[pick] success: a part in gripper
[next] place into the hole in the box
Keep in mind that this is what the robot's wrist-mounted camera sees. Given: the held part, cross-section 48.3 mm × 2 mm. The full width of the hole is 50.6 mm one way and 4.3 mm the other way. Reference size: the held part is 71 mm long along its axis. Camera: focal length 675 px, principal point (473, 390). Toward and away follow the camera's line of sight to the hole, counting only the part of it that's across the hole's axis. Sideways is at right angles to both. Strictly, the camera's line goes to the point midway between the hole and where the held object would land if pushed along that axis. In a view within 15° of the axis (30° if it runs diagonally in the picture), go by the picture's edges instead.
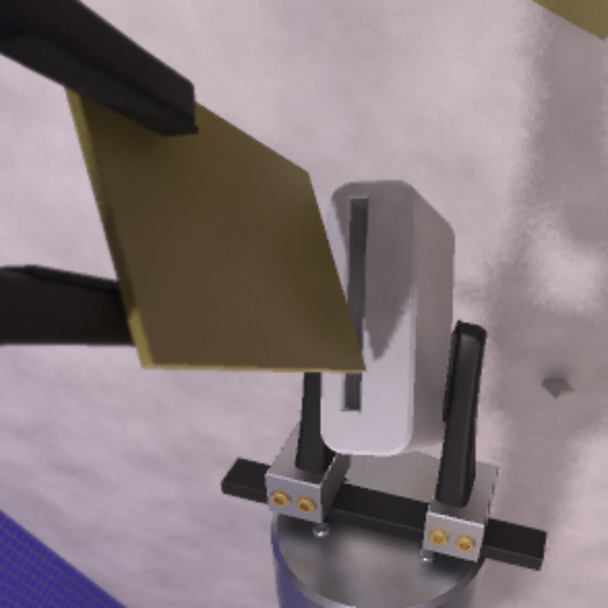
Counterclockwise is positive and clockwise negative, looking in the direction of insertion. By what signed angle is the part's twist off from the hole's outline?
+18.4°
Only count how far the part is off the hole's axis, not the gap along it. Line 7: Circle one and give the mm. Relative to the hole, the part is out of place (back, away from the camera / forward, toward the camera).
Back, away from the camera, 4.8 mm
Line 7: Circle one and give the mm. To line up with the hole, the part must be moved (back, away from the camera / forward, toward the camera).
Forward, toward the camera, 4.8 mm
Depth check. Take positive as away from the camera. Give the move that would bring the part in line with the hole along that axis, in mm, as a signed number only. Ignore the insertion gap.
-4.8
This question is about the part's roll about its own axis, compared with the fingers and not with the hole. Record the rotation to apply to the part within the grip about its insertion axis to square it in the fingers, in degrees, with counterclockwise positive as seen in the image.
-17.1°
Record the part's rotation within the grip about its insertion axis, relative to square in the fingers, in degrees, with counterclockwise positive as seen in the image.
+17.1°
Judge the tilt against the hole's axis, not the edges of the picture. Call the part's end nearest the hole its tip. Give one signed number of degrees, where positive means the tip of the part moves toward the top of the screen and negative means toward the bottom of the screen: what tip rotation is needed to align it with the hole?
-2.3
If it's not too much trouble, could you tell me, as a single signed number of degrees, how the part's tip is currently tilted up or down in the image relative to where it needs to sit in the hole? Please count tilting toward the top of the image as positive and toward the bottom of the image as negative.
+2.3°
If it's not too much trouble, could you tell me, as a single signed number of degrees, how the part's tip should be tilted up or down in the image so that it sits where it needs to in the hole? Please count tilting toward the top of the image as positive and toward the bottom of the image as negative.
-2.3°
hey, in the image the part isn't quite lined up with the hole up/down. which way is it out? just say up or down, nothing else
up
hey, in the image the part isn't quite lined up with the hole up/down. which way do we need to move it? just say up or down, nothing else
down
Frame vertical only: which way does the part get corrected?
Toward the bottom
